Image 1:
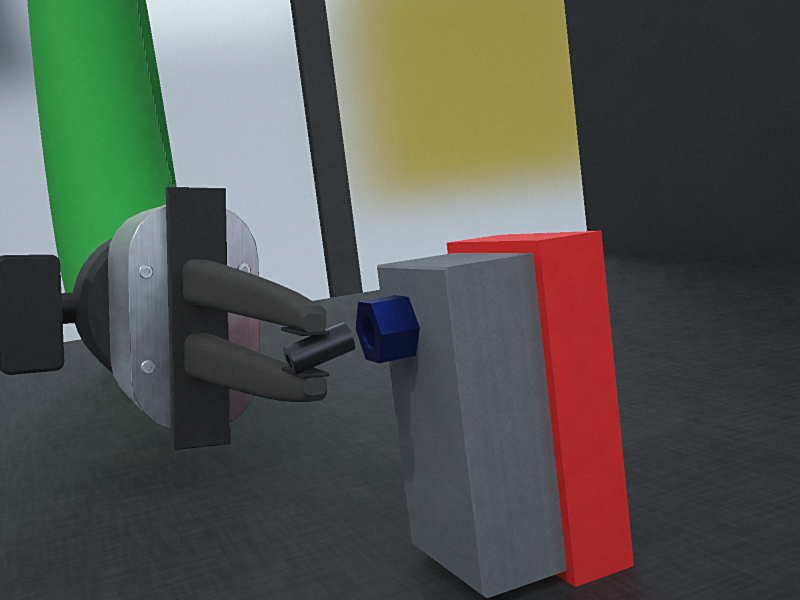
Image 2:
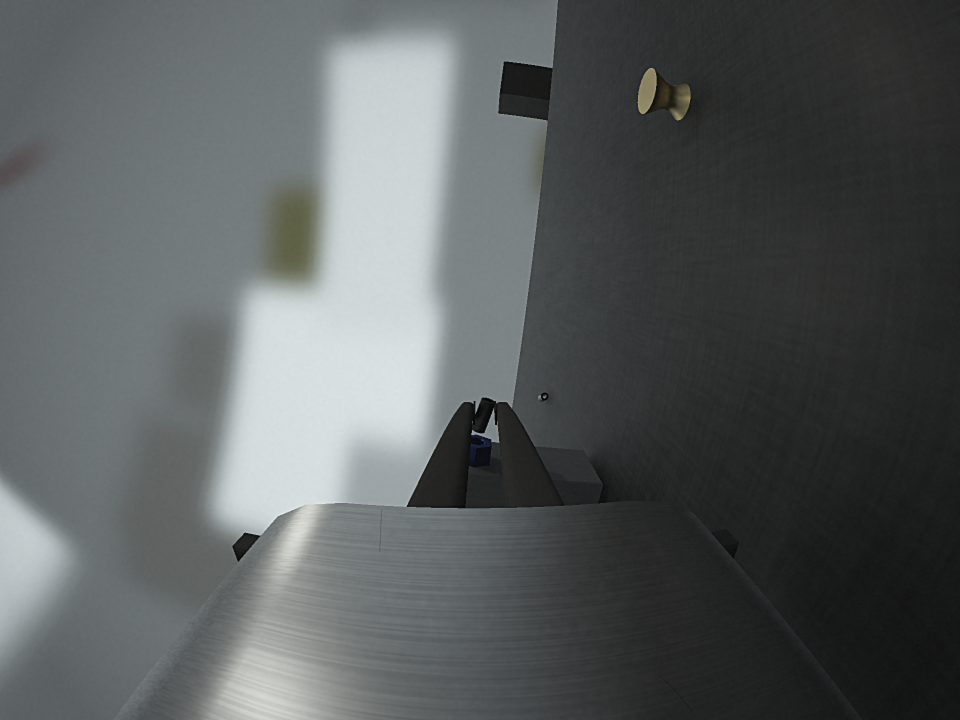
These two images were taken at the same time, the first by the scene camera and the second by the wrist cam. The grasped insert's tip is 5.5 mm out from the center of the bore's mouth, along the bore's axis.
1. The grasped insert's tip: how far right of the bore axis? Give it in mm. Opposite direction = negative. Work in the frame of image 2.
-0.1
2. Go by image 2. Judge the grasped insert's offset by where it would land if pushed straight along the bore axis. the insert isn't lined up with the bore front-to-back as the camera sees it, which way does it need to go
forward, toward the camera
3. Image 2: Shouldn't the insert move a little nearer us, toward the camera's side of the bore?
Yes
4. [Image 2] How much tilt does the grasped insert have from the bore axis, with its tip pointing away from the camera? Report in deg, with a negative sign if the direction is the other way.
2
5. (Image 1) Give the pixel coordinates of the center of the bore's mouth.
[368, 332]
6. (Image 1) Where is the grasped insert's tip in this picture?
[348, 336]
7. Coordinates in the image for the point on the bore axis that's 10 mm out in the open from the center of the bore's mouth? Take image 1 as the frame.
[329, 339]
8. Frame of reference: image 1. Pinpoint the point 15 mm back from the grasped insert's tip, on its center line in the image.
[290, 360]
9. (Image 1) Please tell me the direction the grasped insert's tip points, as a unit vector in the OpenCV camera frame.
[0.87, -0.36, 0.34]
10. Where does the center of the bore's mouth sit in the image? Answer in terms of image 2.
[476, 441]
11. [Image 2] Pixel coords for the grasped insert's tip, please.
[477, 429]
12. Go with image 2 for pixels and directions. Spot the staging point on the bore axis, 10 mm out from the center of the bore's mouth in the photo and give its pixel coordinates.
[478, 421]
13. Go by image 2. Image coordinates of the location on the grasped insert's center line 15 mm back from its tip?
[488, 401]
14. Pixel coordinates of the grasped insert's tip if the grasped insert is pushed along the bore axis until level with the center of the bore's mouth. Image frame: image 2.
[476, 440]
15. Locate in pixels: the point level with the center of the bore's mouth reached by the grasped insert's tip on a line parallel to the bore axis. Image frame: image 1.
[369, 332]
